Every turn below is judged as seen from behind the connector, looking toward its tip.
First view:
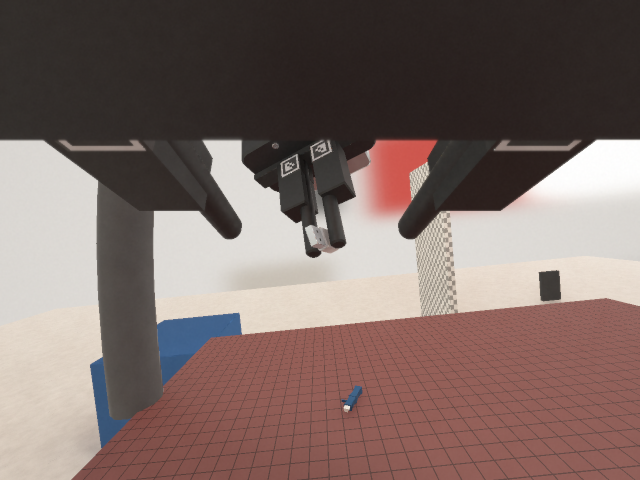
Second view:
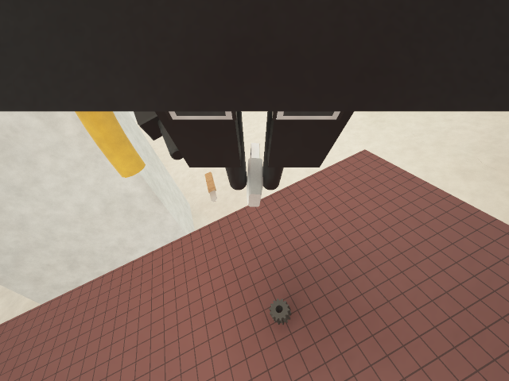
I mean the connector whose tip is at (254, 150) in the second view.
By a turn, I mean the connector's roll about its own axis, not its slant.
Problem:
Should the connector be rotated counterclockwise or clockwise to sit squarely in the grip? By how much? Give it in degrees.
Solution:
5 degrees counterclockwise
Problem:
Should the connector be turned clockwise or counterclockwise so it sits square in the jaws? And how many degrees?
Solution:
5 degrees counterclockwise
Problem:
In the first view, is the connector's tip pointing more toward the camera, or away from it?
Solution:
Toward
